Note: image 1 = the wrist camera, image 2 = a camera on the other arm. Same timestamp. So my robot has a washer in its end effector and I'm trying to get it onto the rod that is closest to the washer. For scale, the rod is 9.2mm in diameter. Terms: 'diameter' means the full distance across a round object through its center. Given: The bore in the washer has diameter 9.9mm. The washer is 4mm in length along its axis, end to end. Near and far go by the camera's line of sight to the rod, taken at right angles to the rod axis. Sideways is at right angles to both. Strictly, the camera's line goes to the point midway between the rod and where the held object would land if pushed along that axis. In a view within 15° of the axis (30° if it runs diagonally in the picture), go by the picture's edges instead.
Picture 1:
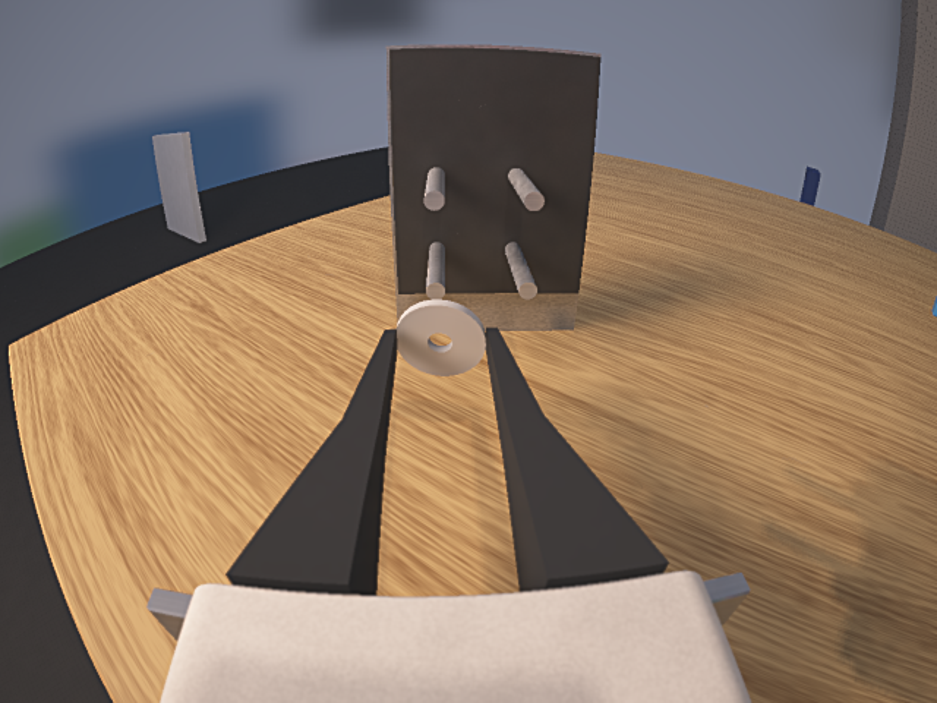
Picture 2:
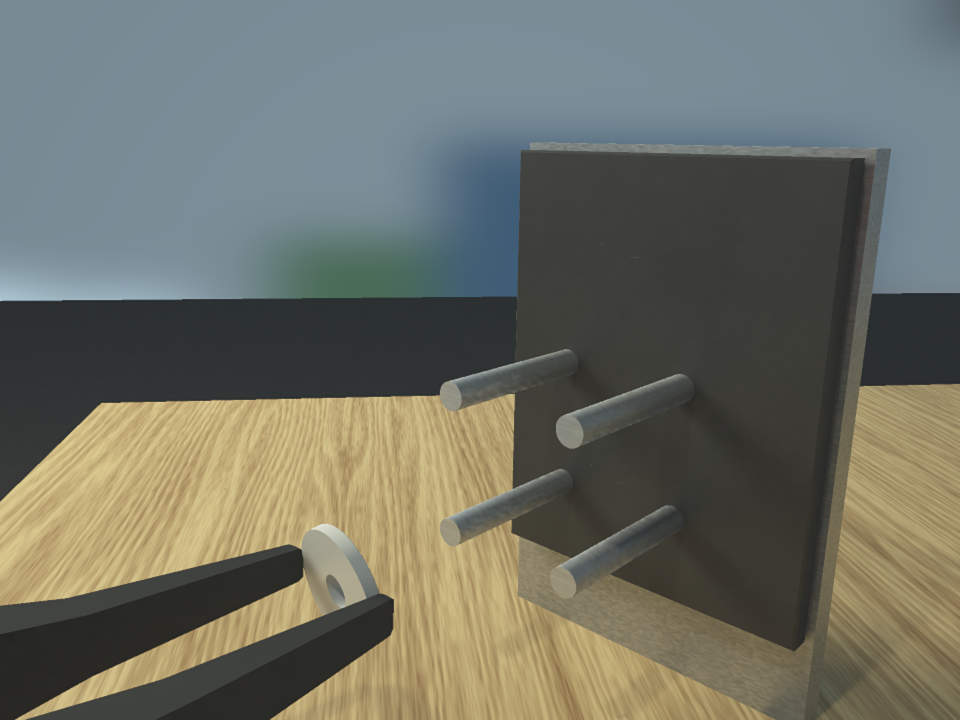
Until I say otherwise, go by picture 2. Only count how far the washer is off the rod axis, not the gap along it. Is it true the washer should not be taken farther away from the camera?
No
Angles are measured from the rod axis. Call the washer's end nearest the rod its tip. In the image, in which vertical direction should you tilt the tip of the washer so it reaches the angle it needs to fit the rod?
Down
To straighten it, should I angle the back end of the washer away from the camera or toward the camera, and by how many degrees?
Toward the camera, 10 degrees
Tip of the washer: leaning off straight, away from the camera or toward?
Toward
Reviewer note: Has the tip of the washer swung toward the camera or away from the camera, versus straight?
The tip has swung 10° toward the camera.
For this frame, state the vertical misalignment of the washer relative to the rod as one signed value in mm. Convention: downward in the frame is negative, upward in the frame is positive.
-2 mm
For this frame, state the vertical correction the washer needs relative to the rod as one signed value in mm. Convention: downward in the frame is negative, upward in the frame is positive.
+2 mm
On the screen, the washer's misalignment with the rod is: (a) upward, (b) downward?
(b) downward
